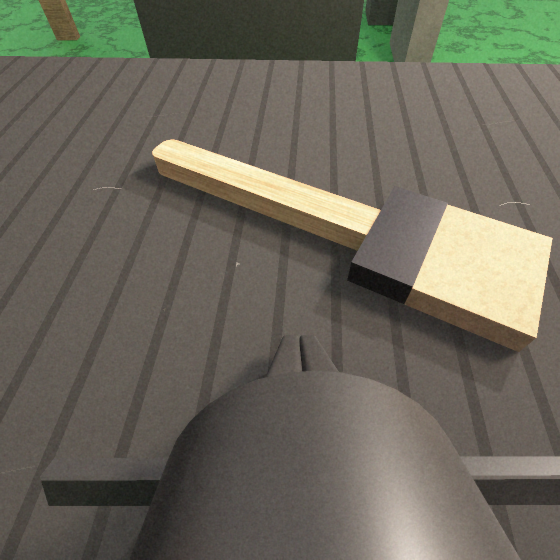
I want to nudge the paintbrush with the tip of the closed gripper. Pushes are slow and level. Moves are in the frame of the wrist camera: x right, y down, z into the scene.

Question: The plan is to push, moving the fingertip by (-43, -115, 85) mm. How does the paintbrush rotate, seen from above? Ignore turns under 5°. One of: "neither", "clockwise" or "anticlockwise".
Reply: clockwise
